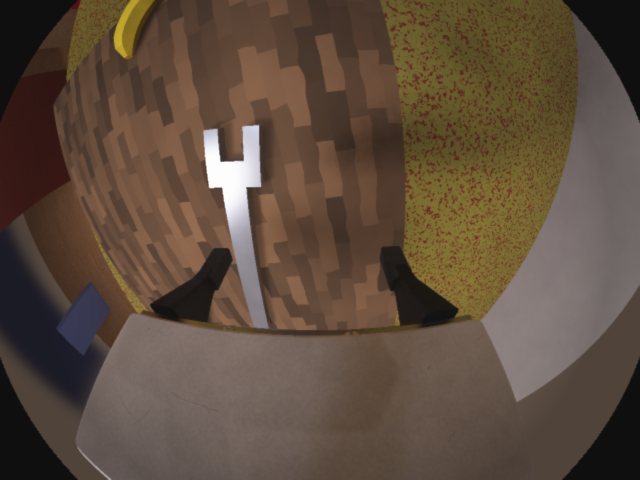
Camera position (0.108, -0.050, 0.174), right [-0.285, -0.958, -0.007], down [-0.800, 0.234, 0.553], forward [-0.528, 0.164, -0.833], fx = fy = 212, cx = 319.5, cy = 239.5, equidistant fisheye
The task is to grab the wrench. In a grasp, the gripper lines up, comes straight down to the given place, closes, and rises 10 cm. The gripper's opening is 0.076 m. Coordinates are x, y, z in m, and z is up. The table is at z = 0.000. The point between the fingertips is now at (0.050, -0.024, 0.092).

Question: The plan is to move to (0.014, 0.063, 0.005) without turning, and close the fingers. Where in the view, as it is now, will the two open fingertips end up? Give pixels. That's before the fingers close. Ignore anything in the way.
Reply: (211, 247) and (277, 247)

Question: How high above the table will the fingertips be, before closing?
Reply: 0.005 m

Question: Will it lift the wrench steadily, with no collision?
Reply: Yes
